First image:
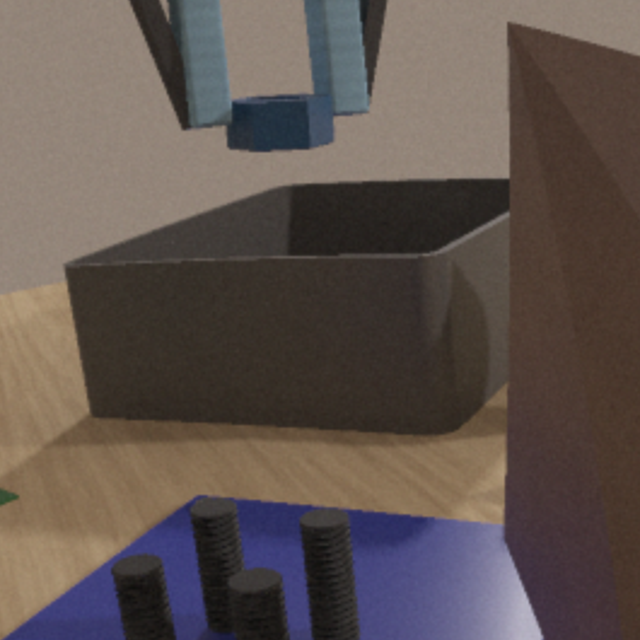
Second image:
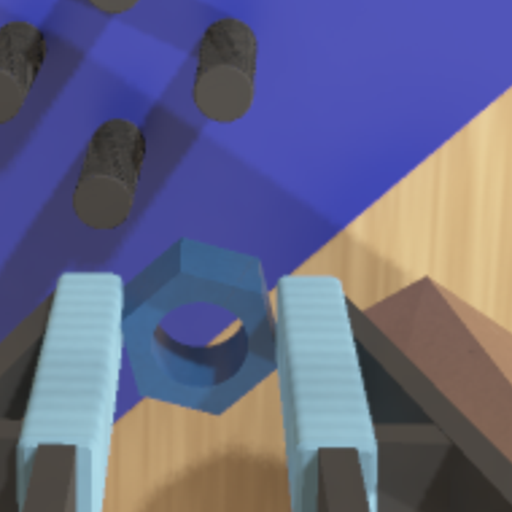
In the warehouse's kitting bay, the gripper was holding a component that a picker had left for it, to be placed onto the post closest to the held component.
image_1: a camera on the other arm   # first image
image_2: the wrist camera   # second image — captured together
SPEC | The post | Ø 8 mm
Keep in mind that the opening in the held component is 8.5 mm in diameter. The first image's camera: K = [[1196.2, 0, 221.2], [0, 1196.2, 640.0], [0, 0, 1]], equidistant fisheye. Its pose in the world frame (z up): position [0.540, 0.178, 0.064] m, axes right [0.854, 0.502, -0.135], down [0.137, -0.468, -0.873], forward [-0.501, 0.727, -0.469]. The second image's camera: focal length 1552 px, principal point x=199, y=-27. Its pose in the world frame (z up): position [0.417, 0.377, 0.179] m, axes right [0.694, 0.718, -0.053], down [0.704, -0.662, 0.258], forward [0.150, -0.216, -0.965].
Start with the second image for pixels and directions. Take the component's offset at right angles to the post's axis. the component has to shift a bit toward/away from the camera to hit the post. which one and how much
toward, 0.7 mm
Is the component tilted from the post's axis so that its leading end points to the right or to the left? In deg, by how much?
3° left
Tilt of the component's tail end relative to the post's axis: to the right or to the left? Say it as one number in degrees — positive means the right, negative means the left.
3
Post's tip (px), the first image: x=323, y=517
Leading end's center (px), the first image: x=281, y=145
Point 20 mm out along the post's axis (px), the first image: x=309, y=392
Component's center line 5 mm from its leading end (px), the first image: x=278, y=110
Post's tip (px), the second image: x=223, y=94
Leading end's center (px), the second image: x=200, y=306
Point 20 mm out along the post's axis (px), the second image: x=216, y=152
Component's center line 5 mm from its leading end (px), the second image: x=200, y=334
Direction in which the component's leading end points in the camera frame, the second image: [0.00, -0.30, 0.95]
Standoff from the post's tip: 56.5 mm
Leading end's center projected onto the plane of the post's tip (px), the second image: x=223, y=99
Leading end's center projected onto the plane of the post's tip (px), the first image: x=325, y=519
